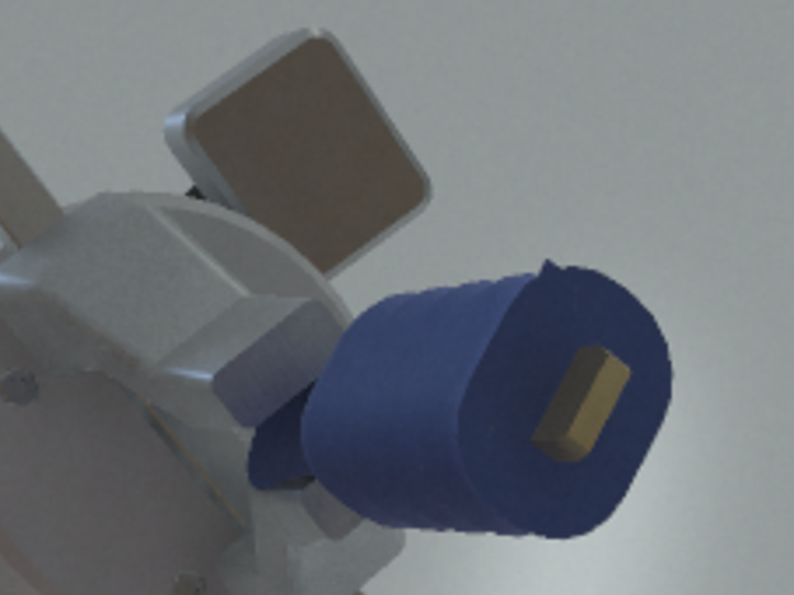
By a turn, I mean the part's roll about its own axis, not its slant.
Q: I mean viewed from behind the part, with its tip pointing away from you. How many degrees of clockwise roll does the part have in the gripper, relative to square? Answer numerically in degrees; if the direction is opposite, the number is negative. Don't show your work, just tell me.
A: 21

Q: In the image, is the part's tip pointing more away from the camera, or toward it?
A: toward

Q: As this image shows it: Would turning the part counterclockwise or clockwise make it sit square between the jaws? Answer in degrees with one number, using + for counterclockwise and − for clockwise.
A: -21

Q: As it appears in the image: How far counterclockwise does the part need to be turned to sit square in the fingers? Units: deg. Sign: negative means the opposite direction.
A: -21
